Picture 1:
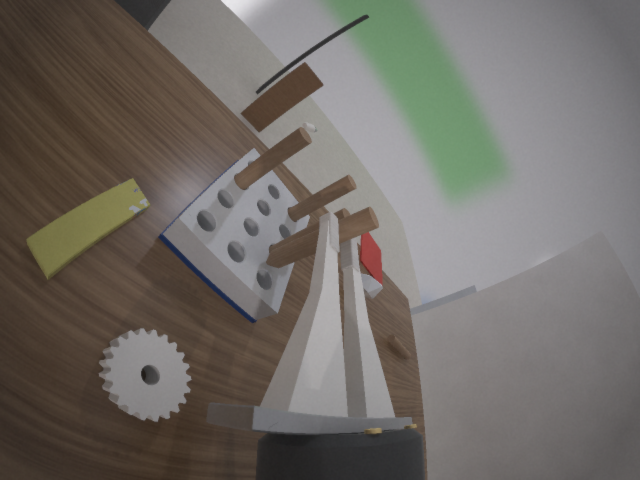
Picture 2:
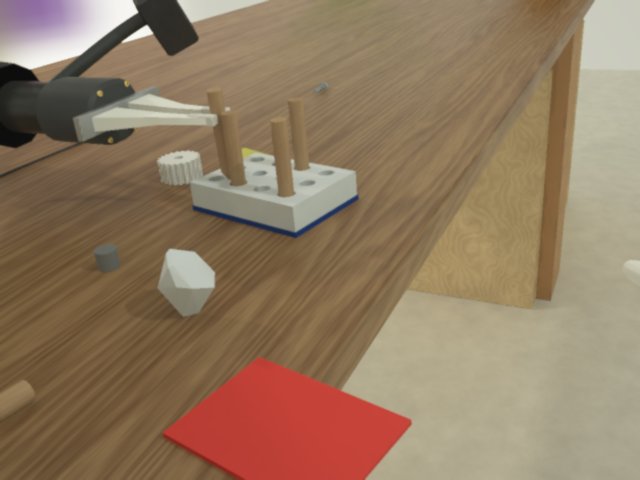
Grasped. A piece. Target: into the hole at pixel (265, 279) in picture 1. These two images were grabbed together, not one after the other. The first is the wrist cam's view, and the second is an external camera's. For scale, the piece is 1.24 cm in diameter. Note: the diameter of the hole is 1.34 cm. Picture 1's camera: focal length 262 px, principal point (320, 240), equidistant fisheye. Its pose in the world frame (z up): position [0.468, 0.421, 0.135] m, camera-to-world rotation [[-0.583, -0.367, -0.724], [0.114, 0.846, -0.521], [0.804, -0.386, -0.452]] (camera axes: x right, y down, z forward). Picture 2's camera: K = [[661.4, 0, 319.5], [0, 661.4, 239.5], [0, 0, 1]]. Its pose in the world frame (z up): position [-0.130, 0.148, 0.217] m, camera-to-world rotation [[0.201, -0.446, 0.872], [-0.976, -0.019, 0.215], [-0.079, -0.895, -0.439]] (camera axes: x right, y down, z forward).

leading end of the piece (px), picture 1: (267, 262)
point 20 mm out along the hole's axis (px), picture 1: (288, 269)
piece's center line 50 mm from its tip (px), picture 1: (333, 234)
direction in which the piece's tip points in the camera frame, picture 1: [-0.83, 0.36, 0.42]
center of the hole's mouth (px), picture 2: (216, 178)
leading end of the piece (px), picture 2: (229, 178)
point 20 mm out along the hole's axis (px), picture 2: (213, 155)
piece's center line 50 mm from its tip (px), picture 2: (219, 121)
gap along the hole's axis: 0.2 mm
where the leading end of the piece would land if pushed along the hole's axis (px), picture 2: (230, 179)
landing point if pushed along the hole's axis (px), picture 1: (267, 262)

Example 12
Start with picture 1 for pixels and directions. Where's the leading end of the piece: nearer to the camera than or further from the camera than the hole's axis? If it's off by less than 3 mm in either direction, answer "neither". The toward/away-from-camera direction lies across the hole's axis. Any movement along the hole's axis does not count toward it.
further

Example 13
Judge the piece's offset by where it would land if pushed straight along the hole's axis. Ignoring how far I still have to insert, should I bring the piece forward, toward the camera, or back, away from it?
I should bring it forward.

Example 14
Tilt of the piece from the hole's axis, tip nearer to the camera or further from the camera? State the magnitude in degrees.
nearer, 1.8°

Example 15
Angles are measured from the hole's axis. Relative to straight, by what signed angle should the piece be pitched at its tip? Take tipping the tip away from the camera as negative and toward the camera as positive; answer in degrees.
-1.8°

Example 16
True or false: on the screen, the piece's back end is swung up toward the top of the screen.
False

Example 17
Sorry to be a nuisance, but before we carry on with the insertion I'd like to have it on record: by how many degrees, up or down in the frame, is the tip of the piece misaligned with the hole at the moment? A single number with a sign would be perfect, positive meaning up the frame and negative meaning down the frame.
+2.1°

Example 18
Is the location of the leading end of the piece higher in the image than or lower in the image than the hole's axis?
higher

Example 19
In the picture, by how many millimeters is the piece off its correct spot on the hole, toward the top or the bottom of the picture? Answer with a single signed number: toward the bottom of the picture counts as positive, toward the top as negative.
-9.0 mm

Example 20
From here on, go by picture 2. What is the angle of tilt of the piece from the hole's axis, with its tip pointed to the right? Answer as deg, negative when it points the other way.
1.7
